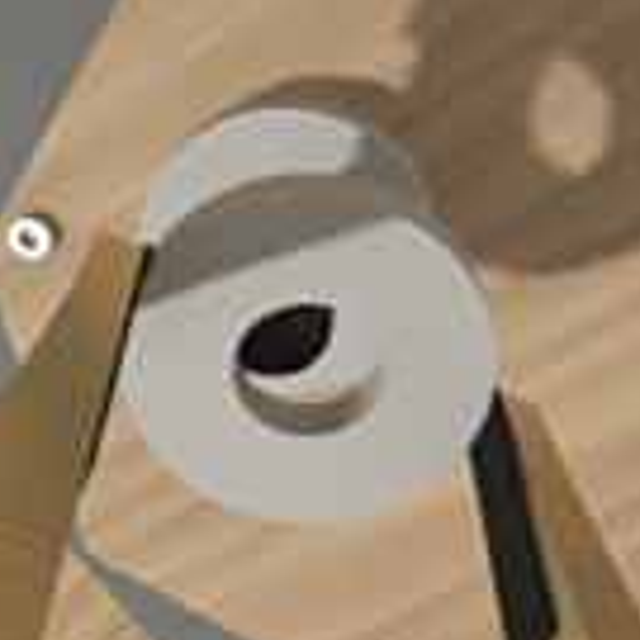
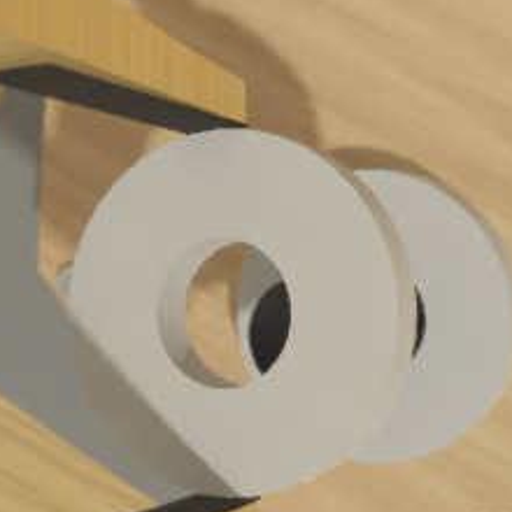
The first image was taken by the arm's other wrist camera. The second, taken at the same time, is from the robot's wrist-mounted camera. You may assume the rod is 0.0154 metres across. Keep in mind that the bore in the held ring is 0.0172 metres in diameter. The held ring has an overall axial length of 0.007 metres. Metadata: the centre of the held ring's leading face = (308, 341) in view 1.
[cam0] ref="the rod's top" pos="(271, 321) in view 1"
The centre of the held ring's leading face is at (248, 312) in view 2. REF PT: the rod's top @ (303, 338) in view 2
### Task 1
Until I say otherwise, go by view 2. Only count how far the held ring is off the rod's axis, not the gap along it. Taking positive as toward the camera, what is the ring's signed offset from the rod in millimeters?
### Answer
-2.2 mm
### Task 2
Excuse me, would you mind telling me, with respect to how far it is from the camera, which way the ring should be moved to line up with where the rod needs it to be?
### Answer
Nearer the camera
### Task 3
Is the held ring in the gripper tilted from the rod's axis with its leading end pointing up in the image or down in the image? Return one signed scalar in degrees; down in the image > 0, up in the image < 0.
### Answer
4.8
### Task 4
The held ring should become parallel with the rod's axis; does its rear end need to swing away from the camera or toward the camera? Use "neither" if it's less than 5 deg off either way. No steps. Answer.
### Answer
neither
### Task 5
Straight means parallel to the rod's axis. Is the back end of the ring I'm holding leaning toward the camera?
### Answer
Yes.
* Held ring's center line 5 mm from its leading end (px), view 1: (308, 362)
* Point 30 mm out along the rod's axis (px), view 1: (242, 439)
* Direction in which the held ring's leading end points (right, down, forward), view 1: [0.00, -0.50, 0.87]
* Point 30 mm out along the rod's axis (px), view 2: (181, 376)
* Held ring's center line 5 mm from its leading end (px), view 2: (229, 313)
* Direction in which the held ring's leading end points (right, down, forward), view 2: [0.25, 0.02, 0.97]
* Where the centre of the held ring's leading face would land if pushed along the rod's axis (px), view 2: (277, 305)
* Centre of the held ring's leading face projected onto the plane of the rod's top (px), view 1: (313, 314)
